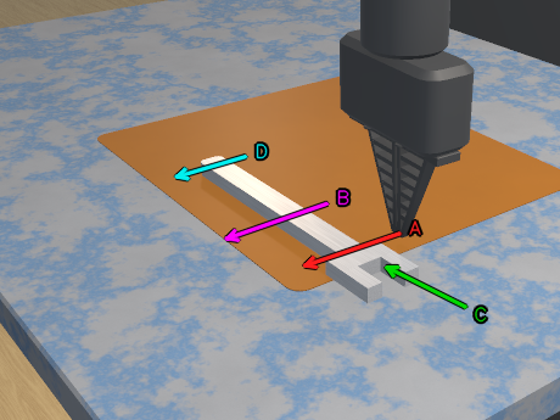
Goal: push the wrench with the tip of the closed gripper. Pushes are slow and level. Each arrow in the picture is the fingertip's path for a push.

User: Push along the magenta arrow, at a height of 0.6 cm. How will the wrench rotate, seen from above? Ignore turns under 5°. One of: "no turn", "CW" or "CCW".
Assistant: CCW
